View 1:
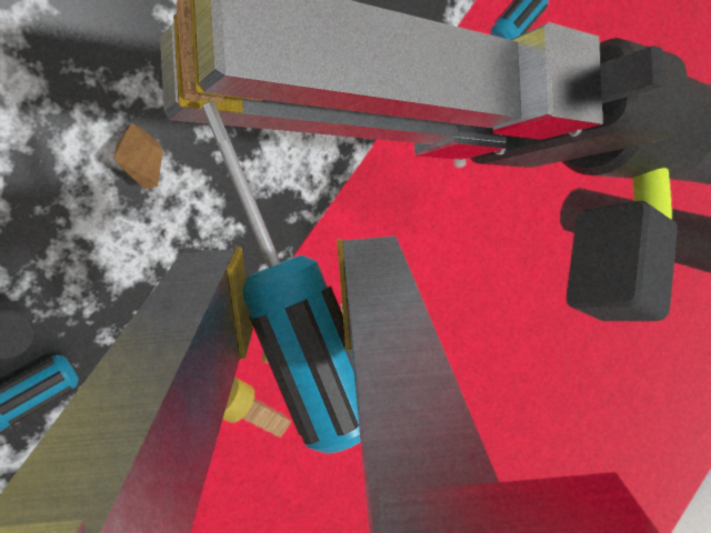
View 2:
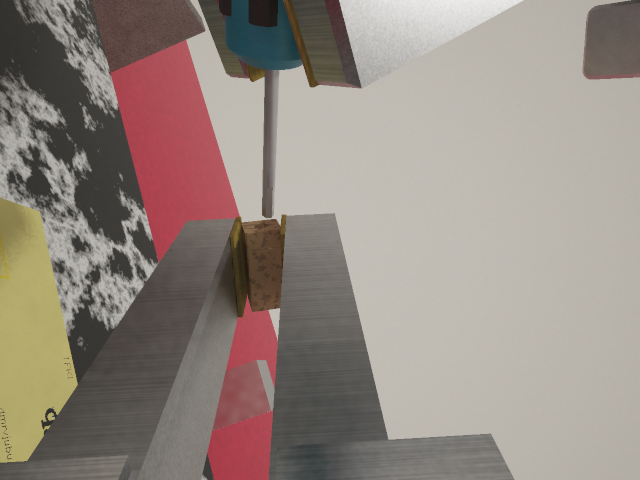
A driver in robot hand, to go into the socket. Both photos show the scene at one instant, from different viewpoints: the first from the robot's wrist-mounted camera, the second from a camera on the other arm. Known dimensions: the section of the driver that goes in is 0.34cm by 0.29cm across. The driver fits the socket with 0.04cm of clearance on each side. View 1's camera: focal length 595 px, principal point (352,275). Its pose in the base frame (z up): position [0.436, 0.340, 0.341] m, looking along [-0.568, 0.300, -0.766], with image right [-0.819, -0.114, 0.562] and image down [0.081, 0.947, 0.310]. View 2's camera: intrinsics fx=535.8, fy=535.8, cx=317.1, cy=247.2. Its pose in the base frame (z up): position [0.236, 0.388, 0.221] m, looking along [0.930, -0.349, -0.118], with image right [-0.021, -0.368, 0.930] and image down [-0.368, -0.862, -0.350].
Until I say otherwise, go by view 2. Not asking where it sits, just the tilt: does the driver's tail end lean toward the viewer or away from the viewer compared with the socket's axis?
toward
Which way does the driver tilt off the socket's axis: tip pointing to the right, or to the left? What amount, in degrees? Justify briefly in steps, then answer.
Tip at (267,215)
50 mm back along its center line: (273,28)
If it were straight, that would be at (253,19)
The difference has a component of 17.5 px to the right
At about 4.33 px/mm, that's 17.5 / 4.33 = 4.0 mm
Its tail end leans asin(4.0 / 50) = 5° that way, so its tip points to the left
Answer: 5° left
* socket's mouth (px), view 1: (205,94)
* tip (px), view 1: (207,103)
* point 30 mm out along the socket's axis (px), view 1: (216,213)
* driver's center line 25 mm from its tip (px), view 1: (246,197)
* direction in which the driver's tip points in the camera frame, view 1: [-0.37, -0.92, -0.09]
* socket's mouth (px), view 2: (261,225)
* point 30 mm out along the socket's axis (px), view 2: (252,115)
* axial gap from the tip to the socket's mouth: 2.8 mm
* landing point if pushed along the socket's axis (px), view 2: (268,224)
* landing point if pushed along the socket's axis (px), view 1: (206,92)
